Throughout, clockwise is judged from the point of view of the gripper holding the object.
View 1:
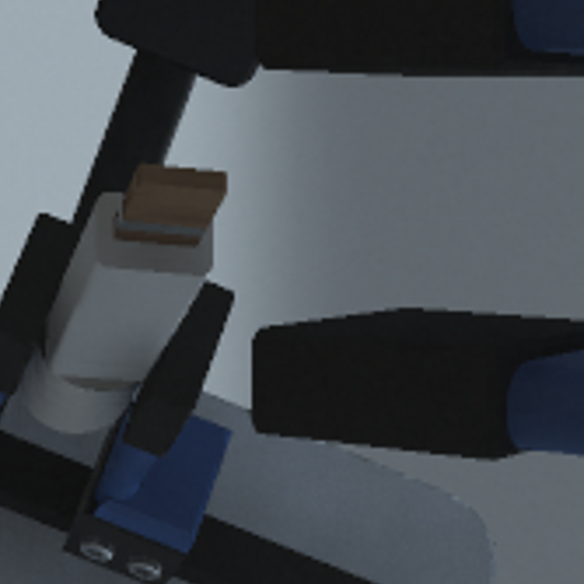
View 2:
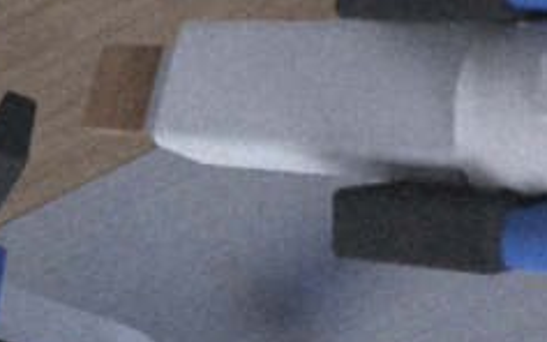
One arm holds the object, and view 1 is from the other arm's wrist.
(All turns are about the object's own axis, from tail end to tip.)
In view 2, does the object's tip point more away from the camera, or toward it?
away
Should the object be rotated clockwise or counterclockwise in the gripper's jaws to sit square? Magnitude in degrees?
19 deg counterclockwise
